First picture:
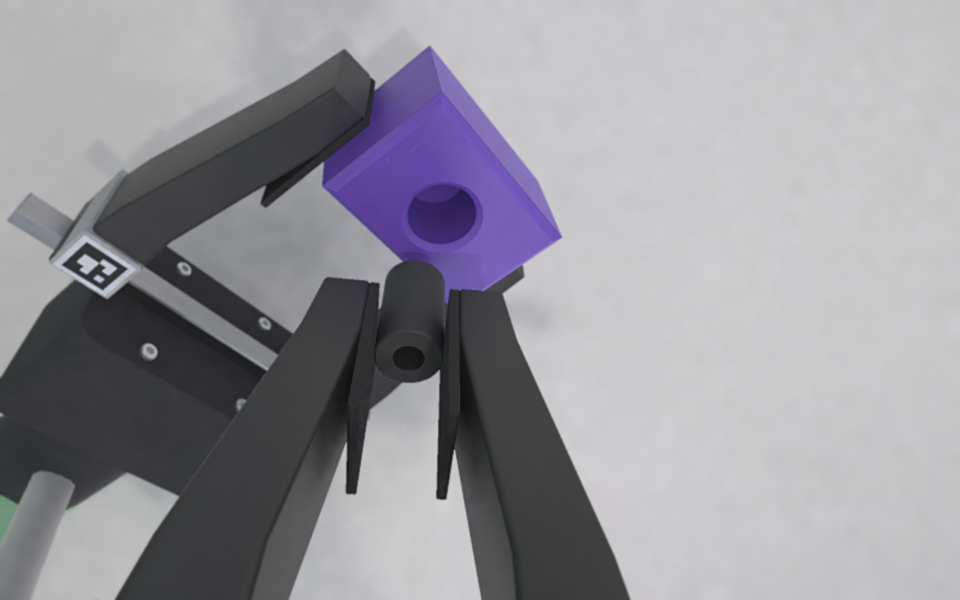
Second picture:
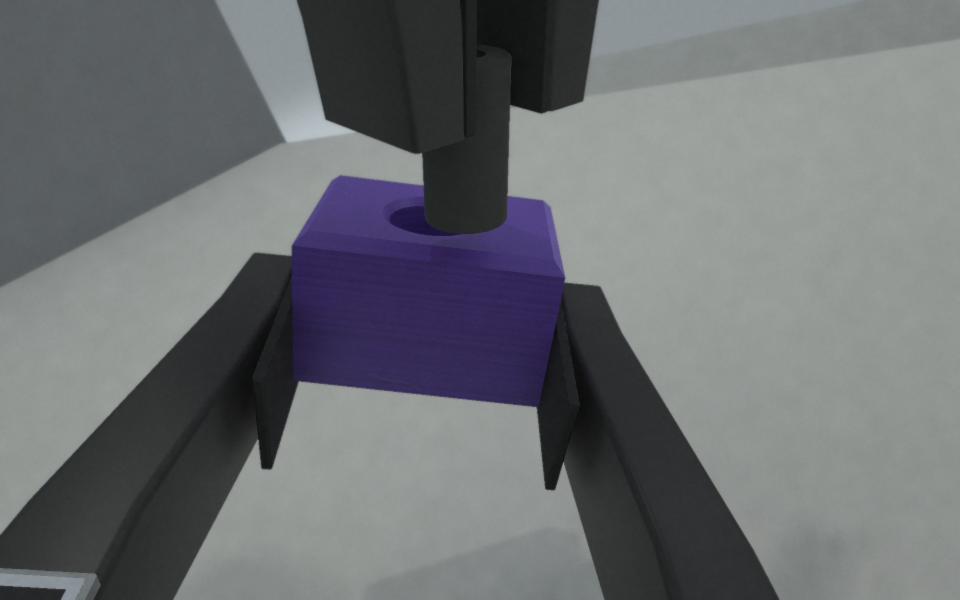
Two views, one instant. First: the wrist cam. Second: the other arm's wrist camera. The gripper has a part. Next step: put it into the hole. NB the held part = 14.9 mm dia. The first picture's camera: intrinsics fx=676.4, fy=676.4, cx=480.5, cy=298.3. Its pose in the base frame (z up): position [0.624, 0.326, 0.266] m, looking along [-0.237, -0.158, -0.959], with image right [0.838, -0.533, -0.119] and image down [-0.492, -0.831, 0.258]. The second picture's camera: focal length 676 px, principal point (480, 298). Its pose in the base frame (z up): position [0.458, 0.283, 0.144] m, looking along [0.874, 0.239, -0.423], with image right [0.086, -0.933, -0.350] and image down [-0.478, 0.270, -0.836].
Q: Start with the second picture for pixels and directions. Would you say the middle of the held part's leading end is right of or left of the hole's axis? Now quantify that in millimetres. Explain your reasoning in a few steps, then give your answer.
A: Tip at (465, 215), hole at (431, 215)
Gap along the axis ≈ 7.1 mm
Pushed straight in, it lands at (461, 250)
Its miss has a component of 33.6 px right
Scale that way ≈ 5.11 px/mm
Offset = 33.6 / 5.11 = 6.6 mm
So: right, 6.6 mm
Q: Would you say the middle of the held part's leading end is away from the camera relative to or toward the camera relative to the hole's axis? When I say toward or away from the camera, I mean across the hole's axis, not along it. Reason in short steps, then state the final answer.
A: The second picture: tip at (465, 215), hole at (431, 215)
The first picture: tip at (415, 285), hole at (442, 218)
Let g be the gap along the axis, d the offset away from the second picture's camera, and s the offset to the right in the second picture
s ≈ 6.6 mm
In the second picture it looks 0.6 mm out along the axis: 0.92 g + 0.38 d - 0.01 s = 0.6
In the first picture it looks -9.9 mm across the axis (right is positive): 0.87 d + 0.5 s = -9.9
Solving: g = 7.0 mm, d = -15.2 mm
So: toward
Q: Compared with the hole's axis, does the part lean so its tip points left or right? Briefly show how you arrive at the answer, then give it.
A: Tip at (465, 215)
10 mm back along its center line: (465, 163)
If it were straight, that would be at (472, 162)
The difference has a component of 6.9 px left
At about 5.75 px/mm, that's 6.9 / 5.75 = 1.2 mm
Its rear end leans asin(1.2 / 10) = 7° that way, so its tip points right
So: right
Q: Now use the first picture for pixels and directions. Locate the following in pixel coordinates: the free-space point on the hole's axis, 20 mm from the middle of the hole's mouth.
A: (451, 265)
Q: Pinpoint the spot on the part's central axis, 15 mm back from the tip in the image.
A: (411, 321)
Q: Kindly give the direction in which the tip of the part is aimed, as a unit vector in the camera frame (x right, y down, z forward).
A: [-0.03, -0.57, 0.82]
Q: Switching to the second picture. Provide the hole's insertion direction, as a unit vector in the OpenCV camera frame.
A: [-0.12, 0.87, 0.49]
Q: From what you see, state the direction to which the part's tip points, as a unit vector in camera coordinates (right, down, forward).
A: [0.00, 0.85, 0.53]
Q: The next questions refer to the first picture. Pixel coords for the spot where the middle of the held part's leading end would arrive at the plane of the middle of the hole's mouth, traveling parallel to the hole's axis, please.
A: (413, 268)
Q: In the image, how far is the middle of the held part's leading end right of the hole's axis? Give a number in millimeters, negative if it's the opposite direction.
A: -9.1
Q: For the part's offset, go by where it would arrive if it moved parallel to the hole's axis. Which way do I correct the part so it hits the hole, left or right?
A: right
